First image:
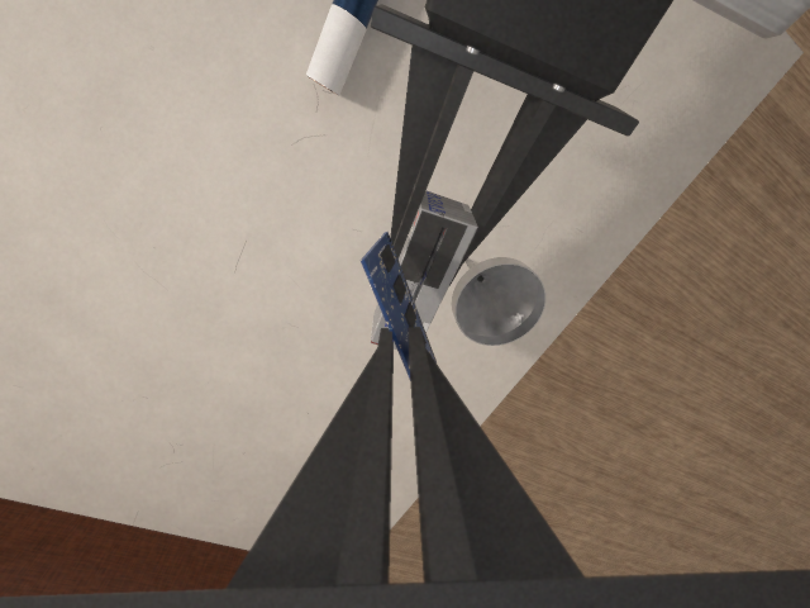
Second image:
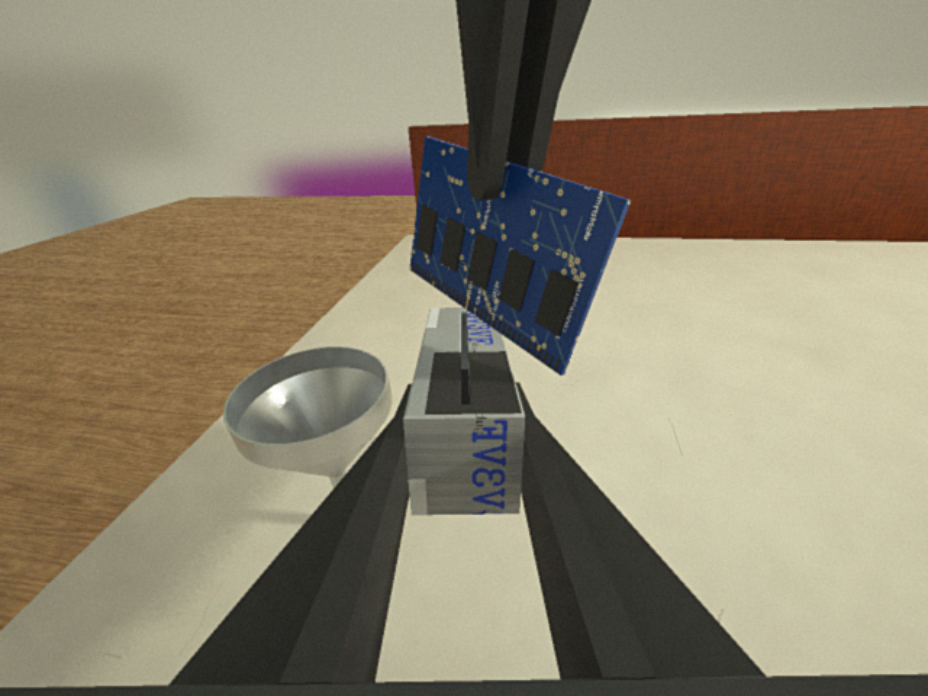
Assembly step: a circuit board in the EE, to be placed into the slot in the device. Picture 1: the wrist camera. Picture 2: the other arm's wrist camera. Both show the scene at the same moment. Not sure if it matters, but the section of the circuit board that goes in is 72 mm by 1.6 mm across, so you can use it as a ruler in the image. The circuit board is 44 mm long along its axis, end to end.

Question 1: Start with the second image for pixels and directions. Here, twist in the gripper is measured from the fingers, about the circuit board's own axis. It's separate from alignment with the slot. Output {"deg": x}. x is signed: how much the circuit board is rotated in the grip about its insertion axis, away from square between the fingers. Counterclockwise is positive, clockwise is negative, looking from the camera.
{"deg": 19.2}

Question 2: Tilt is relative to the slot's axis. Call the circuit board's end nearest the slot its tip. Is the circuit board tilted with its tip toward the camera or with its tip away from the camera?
It's tilted 8.1° with its tip away from the camera.

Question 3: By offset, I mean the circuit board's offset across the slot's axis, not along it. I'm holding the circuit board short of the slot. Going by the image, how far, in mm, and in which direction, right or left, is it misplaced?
3 mm, right

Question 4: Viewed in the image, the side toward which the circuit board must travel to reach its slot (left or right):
Left

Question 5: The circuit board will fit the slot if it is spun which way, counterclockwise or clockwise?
clockwise

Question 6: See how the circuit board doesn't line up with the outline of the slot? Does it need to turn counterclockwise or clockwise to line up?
clockwise

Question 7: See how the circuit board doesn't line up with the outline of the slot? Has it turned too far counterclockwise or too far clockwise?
counterclockwise

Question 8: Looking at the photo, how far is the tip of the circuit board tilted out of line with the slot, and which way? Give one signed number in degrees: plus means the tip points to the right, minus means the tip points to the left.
-11.2°
